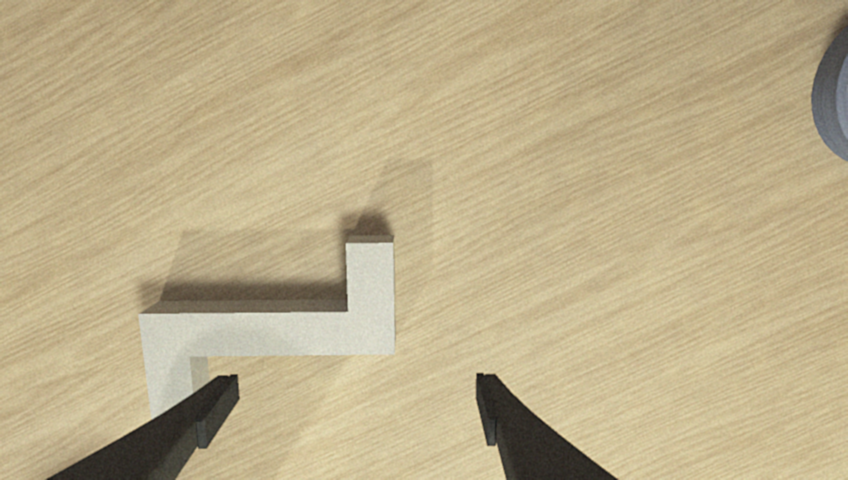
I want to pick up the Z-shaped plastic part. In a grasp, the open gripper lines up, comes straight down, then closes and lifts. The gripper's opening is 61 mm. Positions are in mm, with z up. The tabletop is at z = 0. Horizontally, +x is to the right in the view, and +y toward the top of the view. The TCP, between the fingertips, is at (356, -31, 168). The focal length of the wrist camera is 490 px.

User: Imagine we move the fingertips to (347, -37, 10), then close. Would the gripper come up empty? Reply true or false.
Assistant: false

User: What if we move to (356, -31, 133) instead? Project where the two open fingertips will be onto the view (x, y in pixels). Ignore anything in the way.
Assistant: (277, 333) and (462, 332)

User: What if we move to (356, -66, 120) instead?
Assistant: (292, 408) and (457, 407)

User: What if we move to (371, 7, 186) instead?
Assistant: (269, 257) and (561, 257)

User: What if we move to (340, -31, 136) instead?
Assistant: (223, 337) and (413, 336)

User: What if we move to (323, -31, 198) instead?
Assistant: (16, 462) and (327, 459)

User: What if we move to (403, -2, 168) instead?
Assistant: (420, 277) and (663, 276)

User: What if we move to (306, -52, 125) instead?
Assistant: (142, 380) and (316, 379)
